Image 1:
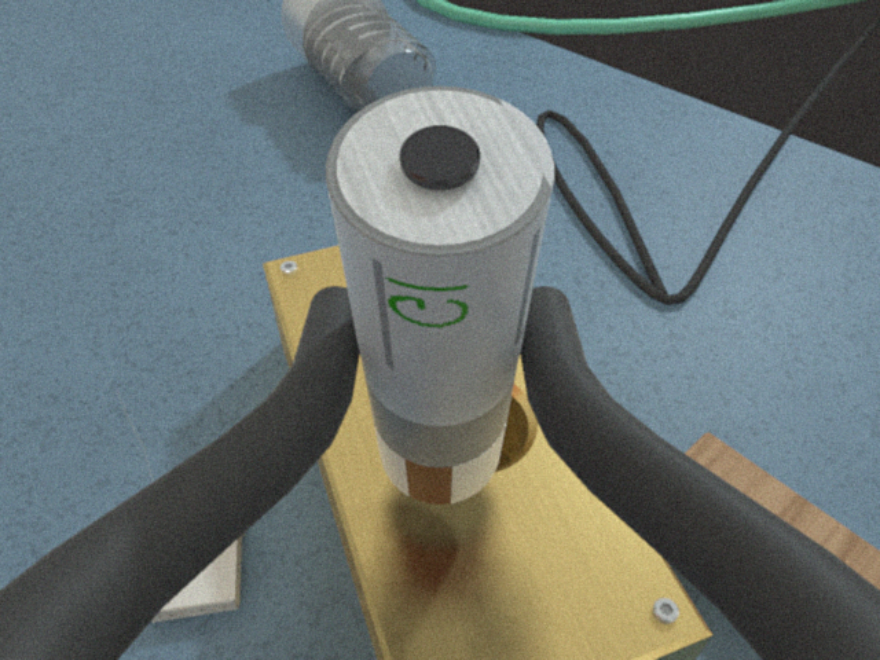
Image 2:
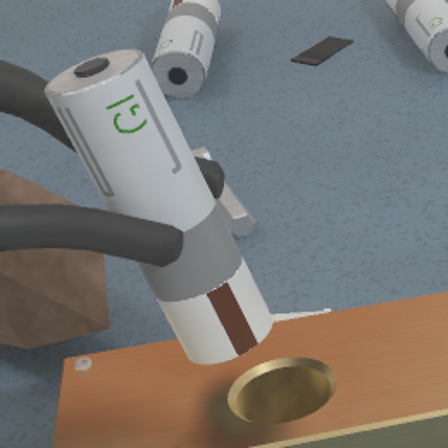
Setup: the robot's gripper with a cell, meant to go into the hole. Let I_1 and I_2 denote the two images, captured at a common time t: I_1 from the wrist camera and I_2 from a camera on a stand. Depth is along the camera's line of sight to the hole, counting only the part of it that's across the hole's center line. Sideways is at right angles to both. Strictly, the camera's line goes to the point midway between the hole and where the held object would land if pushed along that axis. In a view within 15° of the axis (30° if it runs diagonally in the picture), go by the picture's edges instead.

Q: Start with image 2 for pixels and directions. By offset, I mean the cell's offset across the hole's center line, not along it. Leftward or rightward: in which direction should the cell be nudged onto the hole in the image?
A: Rightward
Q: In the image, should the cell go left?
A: No
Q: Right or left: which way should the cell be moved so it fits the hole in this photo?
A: right
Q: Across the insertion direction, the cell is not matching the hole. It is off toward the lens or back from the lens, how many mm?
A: Back from the lens, 11.3 mm.
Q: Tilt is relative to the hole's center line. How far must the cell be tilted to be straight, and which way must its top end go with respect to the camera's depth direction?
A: 5 degrees, top end toward the camera
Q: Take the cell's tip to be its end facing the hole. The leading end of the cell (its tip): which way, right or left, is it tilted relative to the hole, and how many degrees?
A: Right, 12°
